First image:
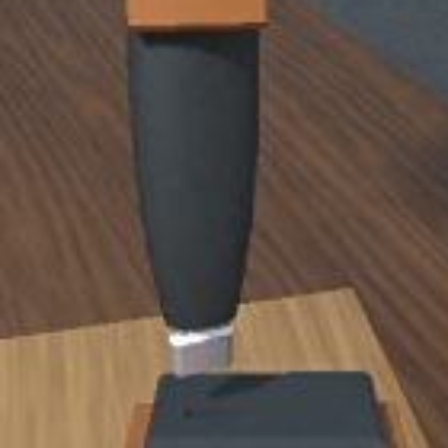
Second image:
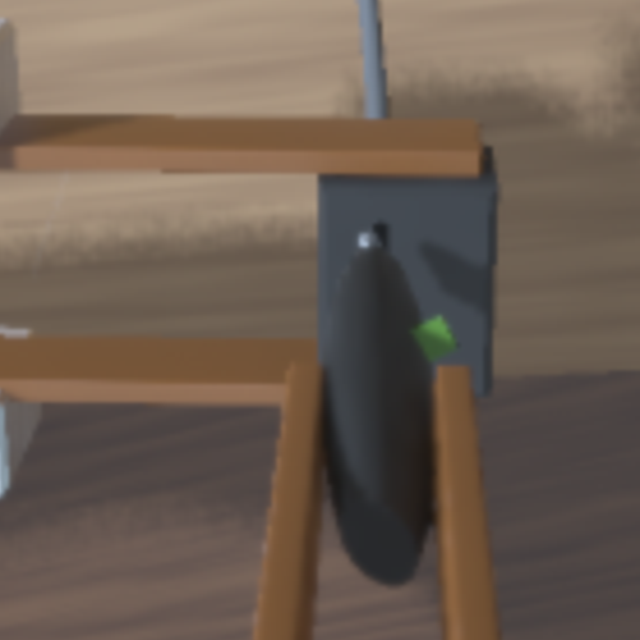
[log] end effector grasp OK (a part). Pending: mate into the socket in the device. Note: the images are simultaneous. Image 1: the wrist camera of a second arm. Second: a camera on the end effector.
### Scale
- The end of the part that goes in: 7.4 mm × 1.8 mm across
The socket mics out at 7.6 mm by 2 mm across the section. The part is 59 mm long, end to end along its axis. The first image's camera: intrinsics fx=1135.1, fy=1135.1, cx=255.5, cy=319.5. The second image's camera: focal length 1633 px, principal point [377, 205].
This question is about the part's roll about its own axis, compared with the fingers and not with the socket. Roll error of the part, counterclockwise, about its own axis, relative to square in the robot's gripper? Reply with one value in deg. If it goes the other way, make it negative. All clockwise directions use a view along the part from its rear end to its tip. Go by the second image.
29

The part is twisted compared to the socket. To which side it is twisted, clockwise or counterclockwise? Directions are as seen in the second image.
Counterclockwise

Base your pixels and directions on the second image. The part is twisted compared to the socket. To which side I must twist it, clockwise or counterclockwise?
Clockwise

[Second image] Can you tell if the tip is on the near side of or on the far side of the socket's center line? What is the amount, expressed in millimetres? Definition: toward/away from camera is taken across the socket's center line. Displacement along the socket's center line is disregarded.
near side, 2 mm

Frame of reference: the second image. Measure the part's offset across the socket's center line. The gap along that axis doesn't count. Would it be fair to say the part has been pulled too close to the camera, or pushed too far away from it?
pulled
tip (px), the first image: [202, 369]
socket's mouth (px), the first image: [216, 413]
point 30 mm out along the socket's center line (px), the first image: [211, 160]
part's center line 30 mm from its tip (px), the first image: [195, 107]
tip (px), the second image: [381, 258]
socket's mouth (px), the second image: [380, 252]
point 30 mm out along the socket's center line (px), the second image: [379, 366]
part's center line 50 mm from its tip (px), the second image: [378, 484]
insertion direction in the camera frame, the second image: [0.01, -0.35, 0.94]
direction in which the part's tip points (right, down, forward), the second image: [0.01, -0.35, 0.94]
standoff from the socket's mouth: 6 mm
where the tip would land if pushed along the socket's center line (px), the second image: [381, 239]
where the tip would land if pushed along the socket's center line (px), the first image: [203, 413]

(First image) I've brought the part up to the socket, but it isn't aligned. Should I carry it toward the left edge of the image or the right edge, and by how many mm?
The right edge, 2 mm

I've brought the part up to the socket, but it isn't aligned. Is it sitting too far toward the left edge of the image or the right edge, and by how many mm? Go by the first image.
The left edge, 2 mm
